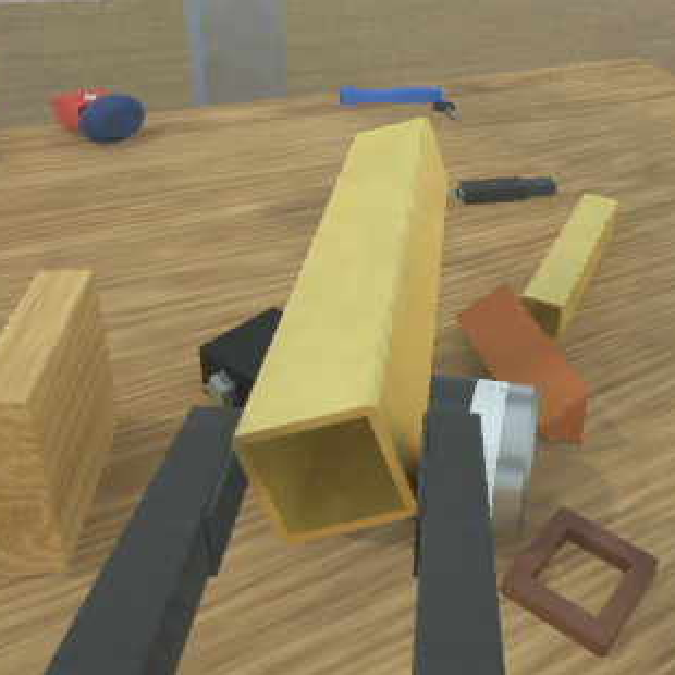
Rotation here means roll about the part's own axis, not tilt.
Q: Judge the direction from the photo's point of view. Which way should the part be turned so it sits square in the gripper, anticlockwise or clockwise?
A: clockwise

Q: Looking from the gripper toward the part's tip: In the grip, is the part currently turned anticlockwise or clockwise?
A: anticlockwise
